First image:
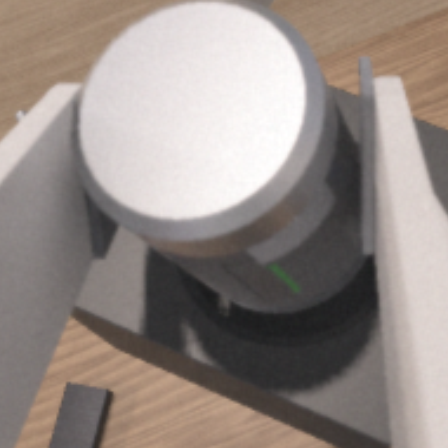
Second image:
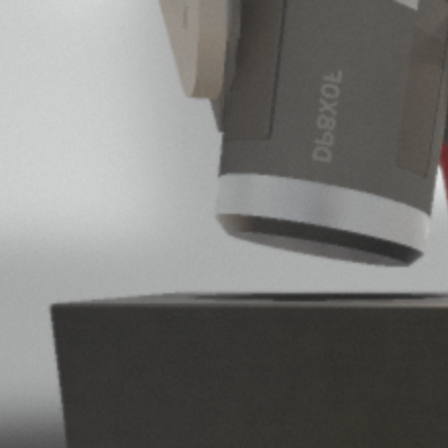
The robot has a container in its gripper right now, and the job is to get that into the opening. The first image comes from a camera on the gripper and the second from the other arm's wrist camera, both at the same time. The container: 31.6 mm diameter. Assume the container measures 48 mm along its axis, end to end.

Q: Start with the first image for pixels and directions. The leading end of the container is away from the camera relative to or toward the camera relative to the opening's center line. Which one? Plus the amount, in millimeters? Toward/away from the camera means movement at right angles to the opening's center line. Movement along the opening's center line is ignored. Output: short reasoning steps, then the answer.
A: The first image: leading end at [285, 219], opening at [288, 229]
The second image: leading end at [319, 250], opening at [320, 296]
Let g be the gap along the axis, d the offset away from the first image's camera, and s the offset to the right in the first image
s ≈ -0.2 mm
In the first image it looks 1.8 mm out along the axis: 0.28 g + 0.96 d = 1.8
In the second image it looks 6.7 mm out along the axis: 1.0 g - 0.03 d - 0.01 s = 6.7
Solving: g = 6.7 mm, d = -0.1 mm
Answer: 0.1 mm toward

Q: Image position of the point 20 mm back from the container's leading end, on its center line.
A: [253, 181]

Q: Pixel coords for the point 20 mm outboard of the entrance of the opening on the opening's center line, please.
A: [281, 193]

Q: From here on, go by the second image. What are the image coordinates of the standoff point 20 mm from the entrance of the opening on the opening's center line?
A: [315, 156]

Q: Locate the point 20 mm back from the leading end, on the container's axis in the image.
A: [337, 110]

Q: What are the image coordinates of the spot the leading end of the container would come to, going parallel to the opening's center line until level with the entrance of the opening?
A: [321, 296]

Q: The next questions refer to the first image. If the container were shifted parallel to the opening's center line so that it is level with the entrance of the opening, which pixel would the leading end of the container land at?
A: [287, 230]
